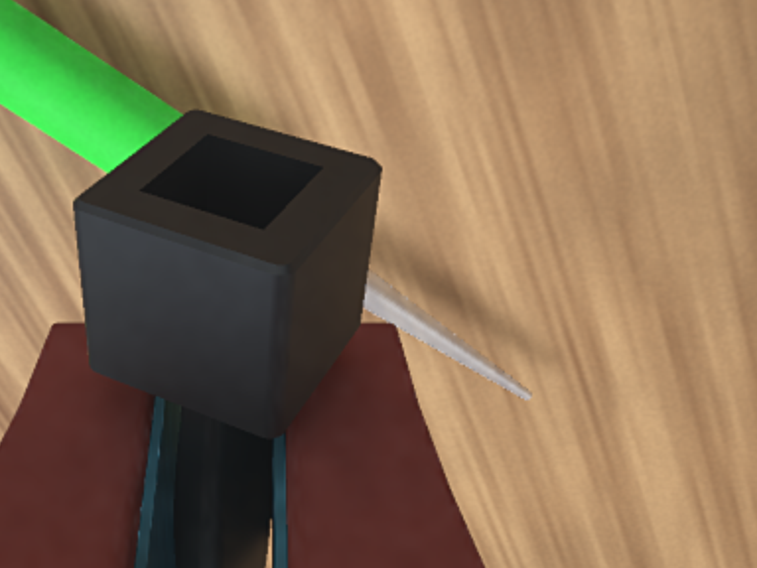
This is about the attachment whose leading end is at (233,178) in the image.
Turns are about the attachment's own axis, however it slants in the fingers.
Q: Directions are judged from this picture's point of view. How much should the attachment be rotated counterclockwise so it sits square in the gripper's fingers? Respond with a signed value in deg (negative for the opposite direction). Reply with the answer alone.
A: 27
